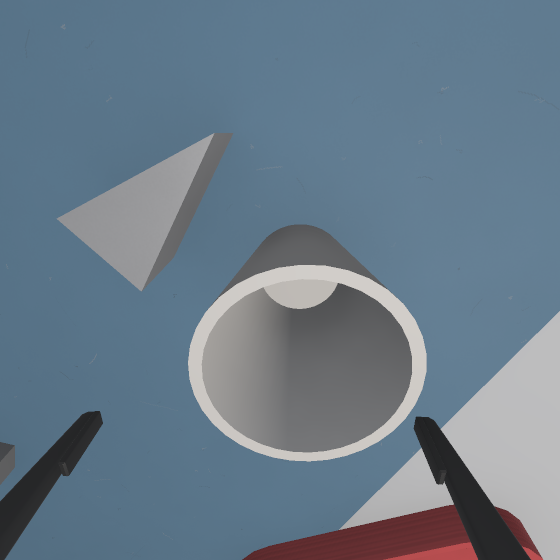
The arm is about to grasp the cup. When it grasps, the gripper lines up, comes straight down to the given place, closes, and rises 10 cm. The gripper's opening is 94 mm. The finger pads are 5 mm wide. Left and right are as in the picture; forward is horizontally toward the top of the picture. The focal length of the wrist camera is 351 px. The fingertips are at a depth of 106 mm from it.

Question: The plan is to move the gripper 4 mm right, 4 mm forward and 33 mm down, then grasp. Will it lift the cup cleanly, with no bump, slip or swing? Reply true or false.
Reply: false
